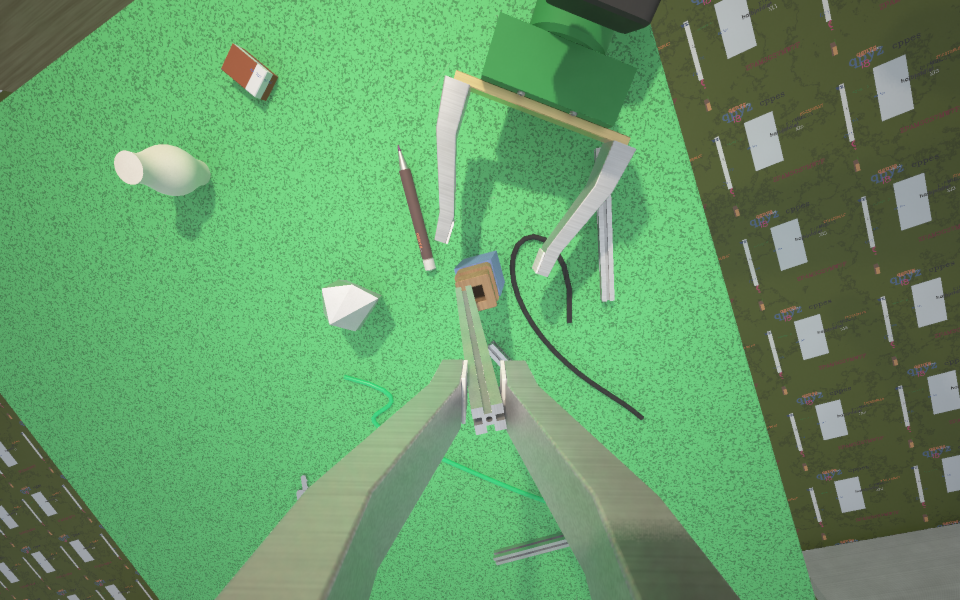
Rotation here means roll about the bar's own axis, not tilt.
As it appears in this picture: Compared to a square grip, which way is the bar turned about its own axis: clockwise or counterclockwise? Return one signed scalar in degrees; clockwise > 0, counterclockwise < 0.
-9.8

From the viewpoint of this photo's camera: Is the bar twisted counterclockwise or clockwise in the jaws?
counterclockwise

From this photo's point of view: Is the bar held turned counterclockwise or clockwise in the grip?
counterclockwise
